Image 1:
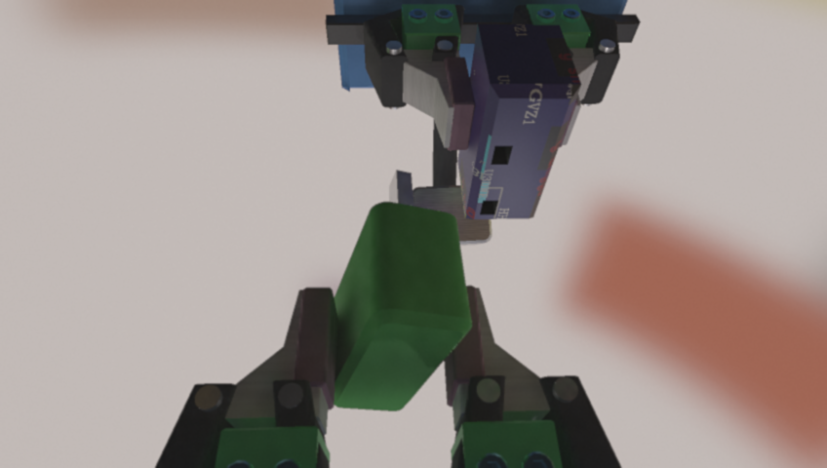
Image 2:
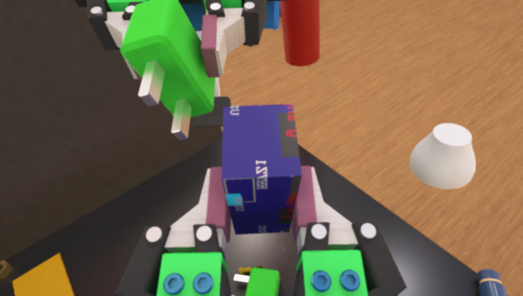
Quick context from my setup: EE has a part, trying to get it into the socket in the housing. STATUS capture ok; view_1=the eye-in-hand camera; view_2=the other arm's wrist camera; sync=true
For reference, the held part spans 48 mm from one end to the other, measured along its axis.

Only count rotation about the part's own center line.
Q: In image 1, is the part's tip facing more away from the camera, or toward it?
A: Away
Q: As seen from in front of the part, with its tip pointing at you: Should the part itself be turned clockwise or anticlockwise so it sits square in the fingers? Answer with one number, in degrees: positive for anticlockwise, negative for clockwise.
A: -17
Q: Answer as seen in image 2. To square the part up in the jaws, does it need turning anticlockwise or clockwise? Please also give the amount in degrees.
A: Clockwise, 17 deg
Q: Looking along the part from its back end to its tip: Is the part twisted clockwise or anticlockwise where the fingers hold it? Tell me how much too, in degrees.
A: Clockwise, 17 deg
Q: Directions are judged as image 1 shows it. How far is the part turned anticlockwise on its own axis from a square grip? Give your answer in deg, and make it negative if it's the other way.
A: -17
